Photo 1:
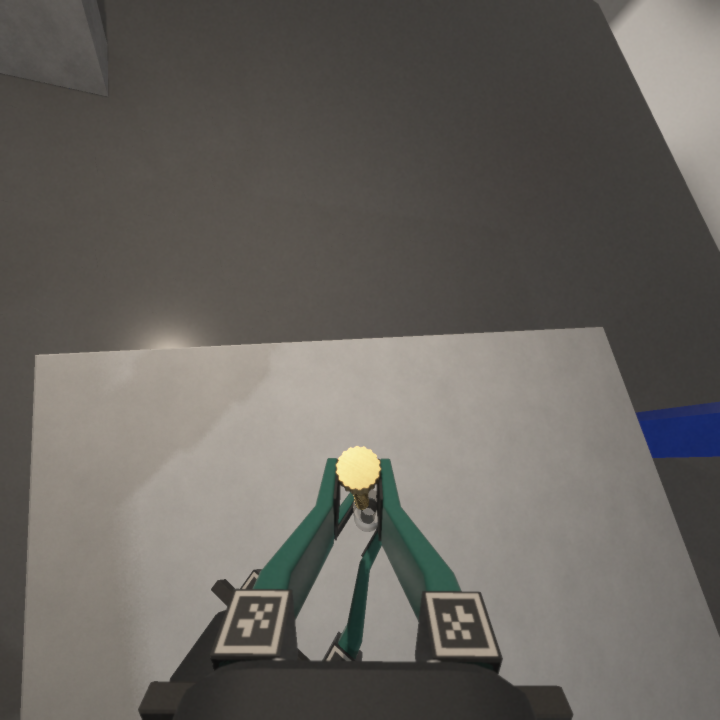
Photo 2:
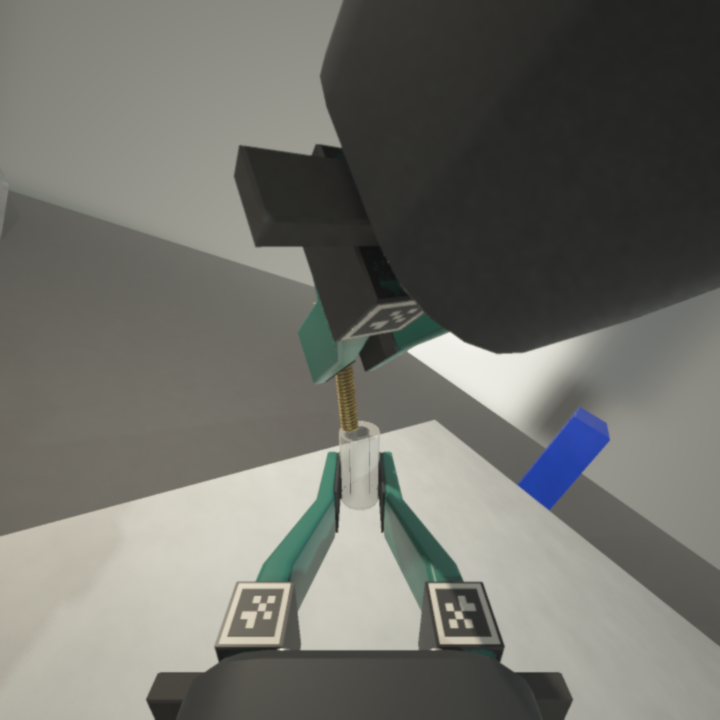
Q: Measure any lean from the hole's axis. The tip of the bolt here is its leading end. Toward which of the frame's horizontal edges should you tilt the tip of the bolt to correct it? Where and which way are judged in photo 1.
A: Toward the top edge
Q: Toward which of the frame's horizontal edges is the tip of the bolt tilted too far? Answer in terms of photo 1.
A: Toward the bottom edge
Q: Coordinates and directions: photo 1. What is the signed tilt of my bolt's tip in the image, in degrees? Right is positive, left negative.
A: 2°
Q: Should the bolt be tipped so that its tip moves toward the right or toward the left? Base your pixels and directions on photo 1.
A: Its tip should move toward the left.
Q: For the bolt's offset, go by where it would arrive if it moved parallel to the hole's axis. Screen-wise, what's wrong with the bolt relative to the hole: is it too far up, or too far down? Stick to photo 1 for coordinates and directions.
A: It's too far up on the screen.
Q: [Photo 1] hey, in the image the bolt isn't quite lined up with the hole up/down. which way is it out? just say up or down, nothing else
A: up
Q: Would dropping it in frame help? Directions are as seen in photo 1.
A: Yes
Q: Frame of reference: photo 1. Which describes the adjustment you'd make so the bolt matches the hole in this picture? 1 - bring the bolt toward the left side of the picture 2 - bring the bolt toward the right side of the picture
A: 2
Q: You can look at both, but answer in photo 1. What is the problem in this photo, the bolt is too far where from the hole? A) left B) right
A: A
